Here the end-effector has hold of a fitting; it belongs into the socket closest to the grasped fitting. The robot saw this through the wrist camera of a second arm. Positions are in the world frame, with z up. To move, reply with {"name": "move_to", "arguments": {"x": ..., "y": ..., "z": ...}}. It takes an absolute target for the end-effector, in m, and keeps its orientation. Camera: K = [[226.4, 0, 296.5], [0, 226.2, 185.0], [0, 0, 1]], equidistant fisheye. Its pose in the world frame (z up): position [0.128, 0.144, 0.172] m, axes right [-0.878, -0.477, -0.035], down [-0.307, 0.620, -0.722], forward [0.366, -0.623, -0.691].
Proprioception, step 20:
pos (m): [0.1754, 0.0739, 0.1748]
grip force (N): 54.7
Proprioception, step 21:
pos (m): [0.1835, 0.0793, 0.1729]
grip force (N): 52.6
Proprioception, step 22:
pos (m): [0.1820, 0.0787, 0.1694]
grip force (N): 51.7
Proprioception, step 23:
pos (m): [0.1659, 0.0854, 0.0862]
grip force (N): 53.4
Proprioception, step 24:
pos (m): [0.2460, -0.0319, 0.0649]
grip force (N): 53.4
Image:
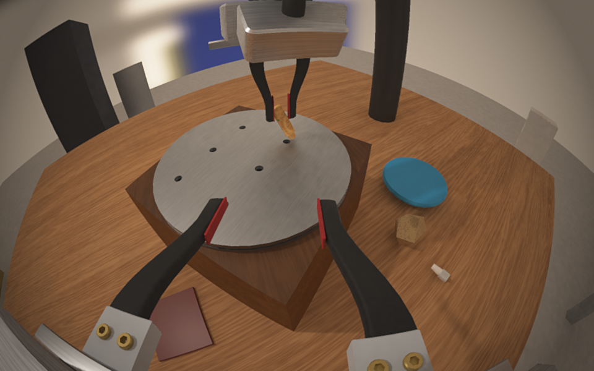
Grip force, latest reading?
53.4 N

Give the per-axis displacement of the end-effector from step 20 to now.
[0.0706, -0.1058, -0.1099]

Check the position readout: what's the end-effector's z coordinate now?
0.0649 m

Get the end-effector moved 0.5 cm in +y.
{"name": "move_to", "arguments": {"x": 0.2460, "y": -0.0269, "z": 0.0649}}
